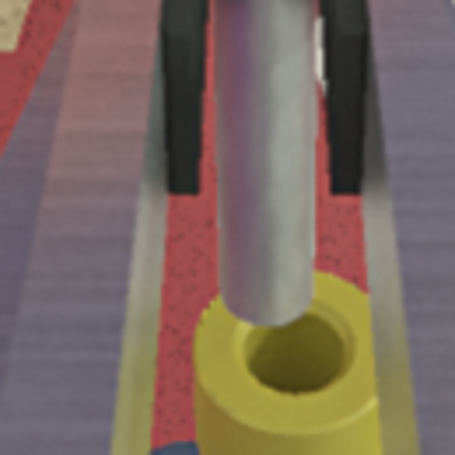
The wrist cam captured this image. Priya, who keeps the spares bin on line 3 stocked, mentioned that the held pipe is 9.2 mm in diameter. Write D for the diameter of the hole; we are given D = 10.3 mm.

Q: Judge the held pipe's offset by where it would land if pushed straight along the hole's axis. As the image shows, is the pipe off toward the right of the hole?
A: No
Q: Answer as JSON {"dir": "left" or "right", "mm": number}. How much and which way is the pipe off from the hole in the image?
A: {"dir": "left", "mm": 2.8}
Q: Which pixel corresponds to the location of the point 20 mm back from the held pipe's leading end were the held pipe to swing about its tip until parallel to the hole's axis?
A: [266, 131]
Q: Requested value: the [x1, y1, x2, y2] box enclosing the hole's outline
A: [242, 303, 345, 387]
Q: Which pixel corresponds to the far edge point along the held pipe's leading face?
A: [267, 252]
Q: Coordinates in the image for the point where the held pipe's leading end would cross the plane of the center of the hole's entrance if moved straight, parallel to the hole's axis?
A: [266, 344]
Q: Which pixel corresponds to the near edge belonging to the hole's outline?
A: [294, 387]
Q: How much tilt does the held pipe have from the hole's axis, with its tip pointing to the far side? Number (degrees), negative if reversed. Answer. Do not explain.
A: 0
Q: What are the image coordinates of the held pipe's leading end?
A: [266, 288]
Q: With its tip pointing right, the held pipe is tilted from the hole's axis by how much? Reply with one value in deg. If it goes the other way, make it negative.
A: 0
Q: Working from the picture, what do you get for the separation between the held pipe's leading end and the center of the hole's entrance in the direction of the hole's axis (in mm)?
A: 7.9
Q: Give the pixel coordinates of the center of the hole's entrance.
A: [294, 344]
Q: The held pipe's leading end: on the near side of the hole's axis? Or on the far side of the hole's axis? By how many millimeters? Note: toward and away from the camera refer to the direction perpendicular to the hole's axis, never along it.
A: 0.1 mm to the near side
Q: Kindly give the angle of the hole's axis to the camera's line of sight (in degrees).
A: 40
